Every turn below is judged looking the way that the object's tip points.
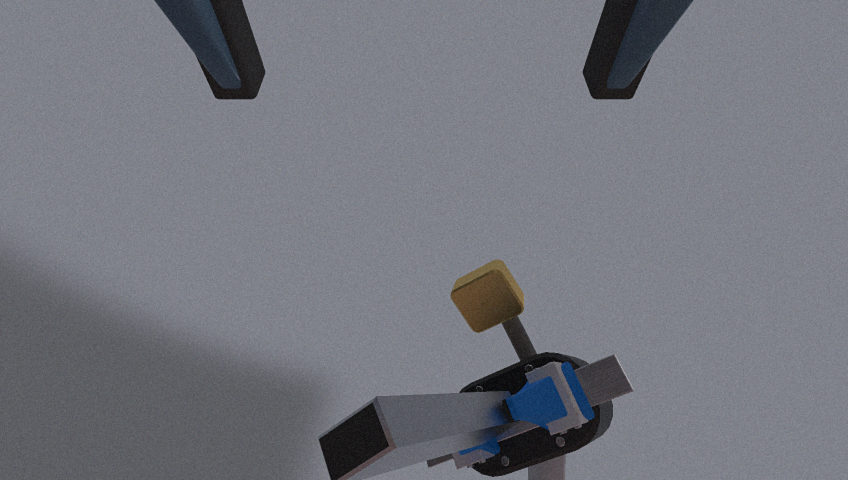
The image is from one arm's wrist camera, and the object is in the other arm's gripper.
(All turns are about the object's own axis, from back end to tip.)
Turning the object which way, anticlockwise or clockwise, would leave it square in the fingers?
Anticlockwise
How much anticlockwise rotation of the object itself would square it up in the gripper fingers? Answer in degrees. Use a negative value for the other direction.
+8.4
